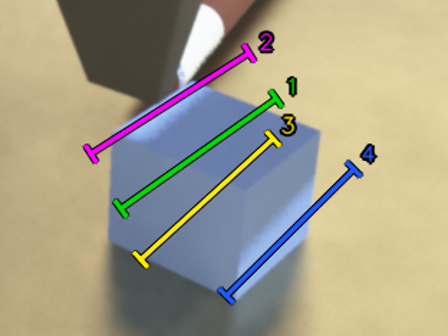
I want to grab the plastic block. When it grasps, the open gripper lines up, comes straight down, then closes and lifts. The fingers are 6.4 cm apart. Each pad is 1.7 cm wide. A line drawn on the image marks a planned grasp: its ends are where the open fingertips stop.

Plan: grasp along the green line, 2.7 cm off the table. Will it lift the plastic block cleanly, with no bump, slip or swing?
Yes.
